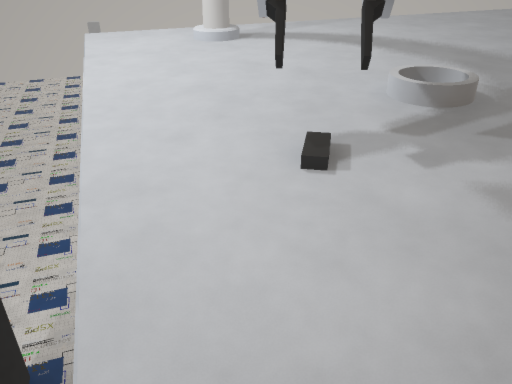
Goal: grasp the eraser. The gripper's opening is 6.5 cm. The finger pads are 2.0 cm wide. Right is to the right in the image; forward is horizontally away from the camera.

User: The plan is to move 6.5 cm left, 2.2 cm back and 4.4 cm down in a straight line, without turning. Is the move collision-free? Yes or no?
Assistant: Yes
